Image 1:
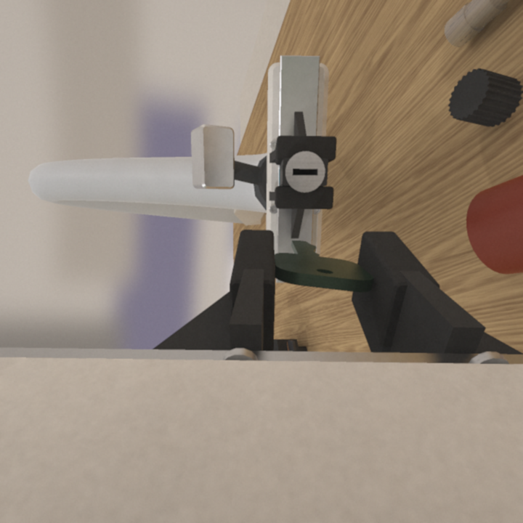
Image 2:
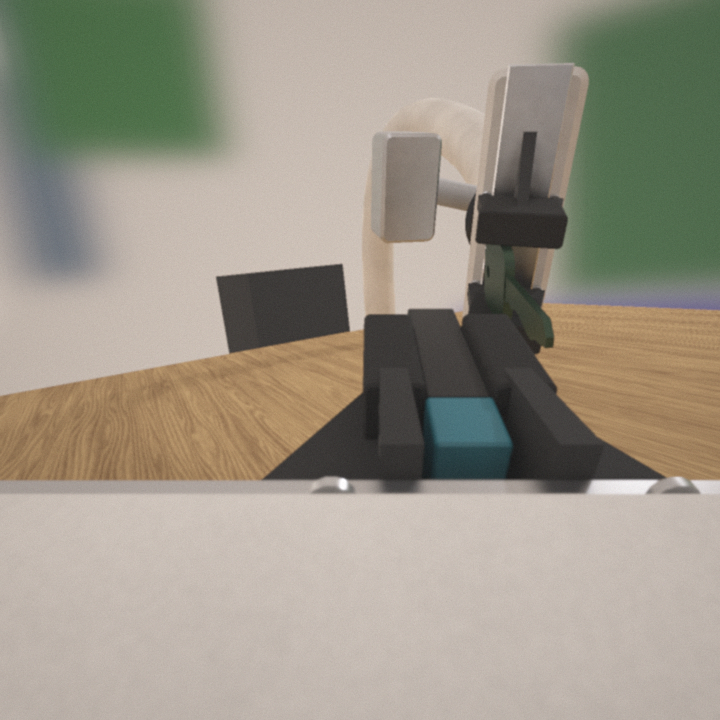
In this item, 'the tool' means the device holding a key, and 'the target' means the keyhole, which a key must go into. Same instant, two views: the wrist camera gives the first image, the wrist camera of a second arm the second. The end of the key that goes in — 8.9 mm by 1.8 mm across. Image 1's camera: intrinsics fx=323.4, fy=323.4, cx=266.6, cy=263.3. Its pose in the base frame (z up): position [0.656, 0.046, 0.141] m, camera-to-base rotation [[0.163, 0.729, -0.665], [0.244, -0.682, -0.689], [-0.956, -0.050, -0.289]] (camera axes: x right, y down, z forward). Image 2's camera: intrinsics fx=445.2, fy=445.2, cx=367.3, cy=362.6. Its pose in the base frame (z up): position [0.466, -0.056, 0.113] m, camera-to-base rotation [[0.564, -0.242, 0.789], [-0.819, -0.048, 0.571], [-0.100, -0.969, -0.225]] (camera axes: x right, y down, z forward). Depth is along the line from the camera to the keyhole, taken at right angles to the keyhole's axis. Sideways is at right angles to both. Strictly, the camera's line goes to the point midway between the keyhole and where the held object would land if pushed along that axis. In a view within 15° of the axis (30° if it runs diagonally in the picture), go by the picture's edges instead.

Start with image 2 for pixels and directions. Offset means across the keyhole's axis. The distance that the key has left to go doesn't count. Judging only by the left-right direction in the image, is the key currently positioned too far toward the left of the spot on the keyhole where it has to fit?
No
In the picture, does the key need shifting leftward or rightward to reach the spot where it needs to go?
It needs shifting leftward.
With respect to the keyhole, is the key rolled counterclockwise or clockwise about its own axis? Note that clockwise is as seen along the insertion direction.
Clockwise
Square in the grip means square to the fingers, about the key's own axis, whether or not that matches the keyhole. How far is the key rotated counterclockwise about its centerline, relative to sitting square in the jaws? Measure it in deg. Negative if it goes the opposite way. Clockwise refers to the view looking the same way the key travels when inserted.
-6
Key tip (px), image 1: [302, 243]
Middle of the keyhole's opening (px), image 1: [305, 172]
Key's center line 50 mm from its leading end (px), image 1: [322, 275]
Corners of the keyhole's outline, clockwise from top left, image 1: [292, 168], [317, 168], [317, 175], [292, 175]
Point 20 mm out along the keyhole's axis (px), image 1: [312, 168]
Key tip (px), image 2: [549, 342]
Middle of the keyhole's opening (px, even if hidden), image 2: [428, 344]
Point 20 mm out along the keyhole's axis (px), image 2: [419, 309]
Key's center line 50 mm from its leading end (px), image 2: [493, 272]
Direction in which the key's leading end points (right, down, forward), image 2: [0.00, 0.49, -0.87]
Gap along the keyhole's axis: 0.1 mm
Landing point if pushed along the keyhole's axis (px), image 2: [550, 343]
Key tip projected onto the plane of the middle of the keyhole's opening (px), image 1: [302, 243]
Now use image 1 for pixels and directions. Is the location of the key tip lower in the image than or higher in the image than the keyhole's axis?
Lower
